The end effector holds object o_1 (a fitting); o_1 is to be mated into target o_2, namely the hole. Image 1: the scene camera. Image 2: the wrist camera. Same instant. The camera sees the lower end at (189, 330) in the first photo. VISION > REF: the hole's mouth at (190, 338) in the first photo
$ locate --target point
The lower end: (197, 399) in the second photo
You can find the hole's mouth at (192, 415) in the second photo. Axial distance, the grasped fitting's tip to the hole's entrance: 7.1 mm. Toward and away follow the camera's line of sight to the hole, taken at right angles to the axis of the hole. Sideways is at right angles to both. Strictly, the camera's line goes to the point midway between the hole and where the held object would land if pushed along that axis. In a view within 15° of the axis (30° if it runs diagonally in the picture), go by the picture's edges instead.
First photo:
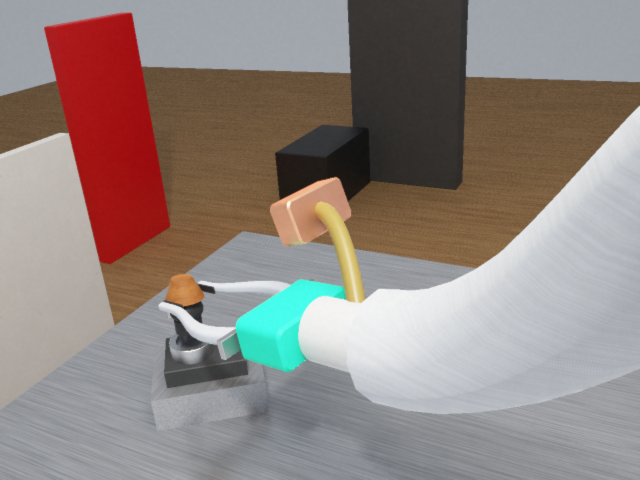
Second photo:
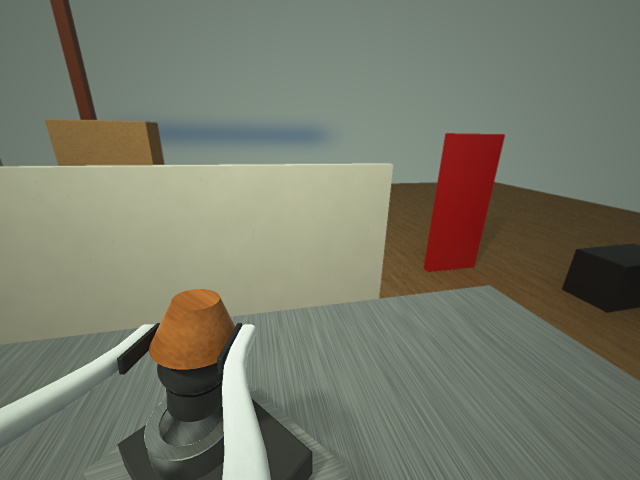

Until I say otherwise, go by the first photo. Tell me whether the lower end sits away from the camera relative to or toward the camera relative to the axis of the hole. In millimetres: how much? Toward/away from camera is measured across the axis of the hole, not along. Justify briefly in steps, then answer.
The first photo: lower end at (189, 330), hole at (190, 338)
The second photo: lower end at (197, 399), hole at (192, 415)
Let g be the gap along the axis, d the offset away from the first photo's camera, and s the offset to the right in the first photo
s ≈ 0.4 mm
In the first photo it looks 7.9 mm out along the axis: 0.84 g + 0.54 d = 7.9
In the second photo it looks 3.3 mm across the axis (right is positive): 0.91 d + 0.42 s = 3.3
Solving: g = 7.2 mm, d = 3.4 mm
So: 3.4 mm away

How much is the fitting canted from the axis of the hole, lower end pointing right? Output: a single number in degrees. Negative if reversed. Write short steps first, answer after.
Lower end at (189, 330)
50 mm back along its center line: (181, 280)
If it were straight, that would be at (181, 283)
The difference has a component of 1.2 px right
At about 1.14 px/mm, that's 1.2 / 1.14 = 1.1 mm
Its tail end leans asin(1.1 / 50) = 1° that way, so its lower end points left
So: -1

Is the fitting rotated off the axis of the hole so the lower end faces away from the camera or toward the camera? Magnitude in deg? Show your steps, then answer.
If it were straight, the fitting would be seen about 58° from end-on
It's seen about 65° from end-on
Its tail end leans 65 - 58 = 7° away from the camera, so its lower end points toward the camera
So: 7 degrees toward
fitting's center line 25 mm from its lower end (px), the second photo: (196, 354)
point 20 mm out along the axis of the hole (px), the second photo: (186, 383)
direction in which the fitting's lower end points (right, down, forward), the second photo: [-0.11, 0.96, 0.27]
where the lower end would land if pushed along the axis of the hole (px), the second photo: (199, 410)
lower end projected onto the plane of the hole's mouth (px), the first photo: (190, 336)
